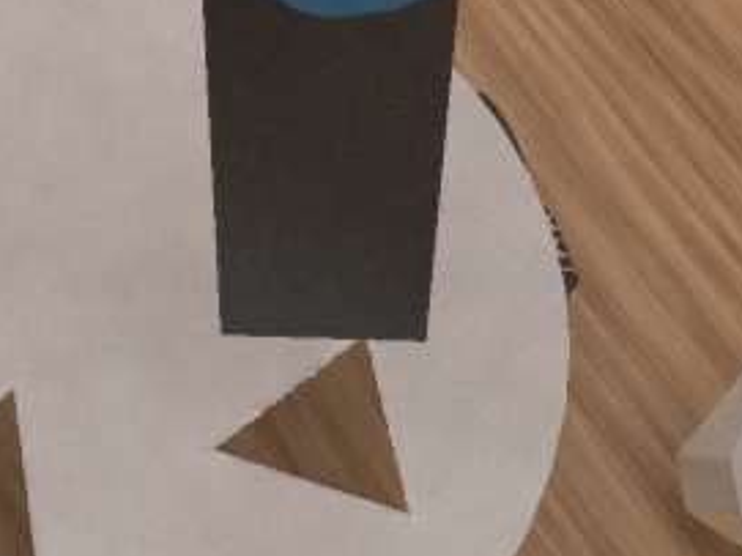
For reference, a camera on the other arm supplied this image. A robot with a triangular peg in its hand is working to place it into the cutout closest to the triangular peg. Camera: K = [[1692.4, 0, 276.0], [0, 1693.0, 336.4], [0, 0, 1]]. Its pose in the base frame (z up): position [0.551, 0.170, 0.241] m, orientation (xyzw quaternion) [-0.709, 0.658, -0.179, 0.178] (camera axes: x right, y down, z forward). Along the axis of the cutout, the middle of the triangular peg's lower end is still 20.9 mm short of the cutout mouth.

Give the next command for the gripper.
Swing the triangular peg's rear end 2.6° right and 9.5° closer to the camera, pivoting on its tip. Twist it 16.5° clockwise, as seen from its rear end. Shift the triangular peg 2 mm right and 7 mm closer to the camera. Then push it straight in.
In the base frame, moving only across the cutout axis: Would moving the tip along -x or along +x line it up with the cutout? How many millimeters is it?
7 mm -x
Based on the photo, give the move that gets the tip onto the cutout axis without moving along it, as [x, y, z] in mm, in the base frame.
[-7.4, -2.0, 0.0]
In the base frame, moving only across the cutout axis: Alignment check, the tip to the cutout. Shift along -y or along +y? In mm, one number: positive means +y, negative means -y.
-2
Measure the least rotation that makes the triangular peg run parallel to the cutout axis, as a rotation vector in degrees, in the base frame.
[2, -10, 0]
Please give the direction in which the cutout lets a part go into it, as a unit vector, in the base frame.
[0.00, 0.00, -1.00]
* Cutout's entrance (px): (329, 427)
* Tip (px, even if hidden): (324, 299)
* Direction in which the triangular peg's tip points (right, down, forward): [0.01, 0.63, 0.78]
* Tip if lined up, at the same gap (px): (337, 352)
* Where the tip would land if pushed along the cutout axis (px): (317, 377)
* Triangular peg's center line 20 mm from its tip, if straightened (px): (332, 211)
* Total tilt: 9.9°
